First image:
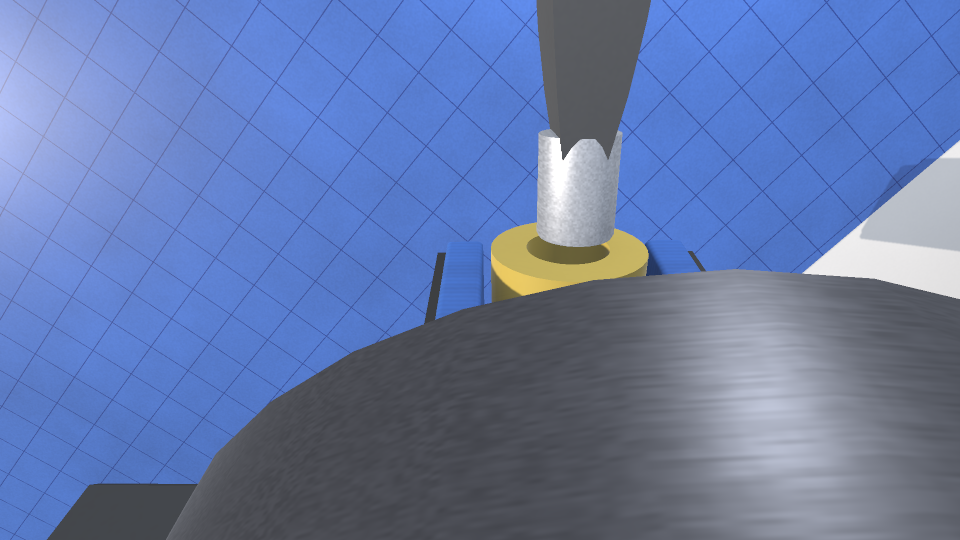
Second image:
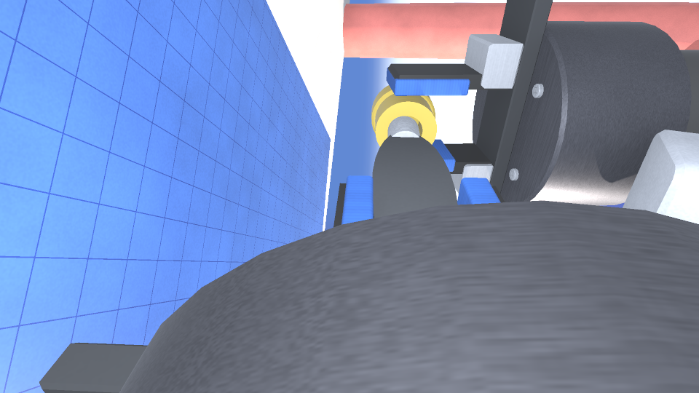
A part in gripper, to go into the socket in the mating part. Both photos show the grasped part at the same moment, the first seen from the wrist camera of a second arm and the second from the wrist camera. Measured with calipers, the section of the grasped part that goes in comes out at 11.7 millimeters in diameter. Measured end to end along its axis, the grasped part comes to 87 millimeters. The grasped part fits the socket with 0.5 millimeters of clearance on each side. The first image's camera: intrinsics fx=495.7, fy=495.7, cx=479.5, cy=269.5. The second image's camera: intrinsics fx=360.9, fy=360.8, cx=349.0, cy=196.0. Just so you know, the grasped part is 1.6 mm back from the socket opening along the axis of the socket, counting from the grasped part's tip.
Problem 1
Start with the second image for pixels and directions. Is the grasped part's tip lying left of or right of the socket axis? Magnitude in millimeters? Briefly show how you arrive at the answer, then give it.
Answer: Tip at [403, 130], socket at [406, 131]
Gap along the axis ≈ 1.6 mm
Pushed straight in, it lands at [402, 128]
Its miss has a component of 2.6 px left
Scale that way ≈ 2.63 px/mm
Offset = 2.6 / 2.63 = 1.0 mm
=> left, 1.0 mm
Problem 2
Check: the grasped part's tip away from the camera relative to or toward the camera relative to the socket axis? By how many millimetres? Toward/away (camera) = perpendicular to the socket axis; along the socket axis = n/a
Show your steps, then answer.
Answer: The second image: tip at [403, 130], socket at [406, 131]
The first image: tip at [574, 234], socket at [567, 247]
Let g be the gap along the axis, d the offset away from the second image's camera, and s the offset to the right in the second image
s ≈ -1.0 mm
In the second image it looks -0.8 mm out along the axis: 0.38 g + 0.92 d + 0.01 s = -0.8
In the first image it looks 2.1 mm out along the axis: 0.92 g - 0.17 d - 0.35 s = 2.1
Solving: g = 1.6 mm, d = -1.5 mm
=> toward, 1.5 mm
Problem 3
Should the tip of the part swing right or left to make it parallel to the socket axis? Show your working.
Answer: Tip at [403, 130]
50 mm back along its center line: [410, 200]
If it were straight, that would be at [417, 200]
The difference has a component of 7.1 px left
At about 3.82 px/mm, that's 7.1 / 3.82 = 1.9 mm
Its tail end leans asin(1.9 / 50) = 2° that way, so its tip points right
=> left
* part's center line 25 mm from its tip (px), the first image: [584, 58]
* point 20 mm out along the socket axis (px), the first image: [575, 111]
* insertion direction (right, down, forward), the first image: [0.02, 0.90, 0.43]
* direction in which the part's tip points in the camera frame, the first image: [0.02, 0.92, 0.40]
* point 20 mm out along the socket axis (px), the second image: [410, 153]
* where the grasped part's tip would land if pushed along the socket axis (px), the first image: [573, 243]
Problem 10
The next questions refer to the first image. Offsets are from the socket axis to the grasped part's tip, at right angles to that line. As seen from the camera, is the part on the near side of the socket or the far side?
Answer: far
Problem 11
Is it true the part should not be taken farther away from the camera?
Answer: Yes
